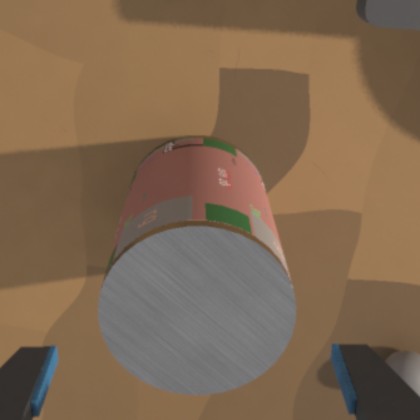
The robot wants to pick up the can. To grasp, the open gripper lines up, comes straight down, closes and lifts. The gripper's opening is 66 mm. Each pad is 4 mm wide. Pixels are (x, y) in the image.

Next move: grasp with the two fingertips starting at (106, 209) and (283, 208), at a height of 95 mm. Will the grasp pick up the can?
No.
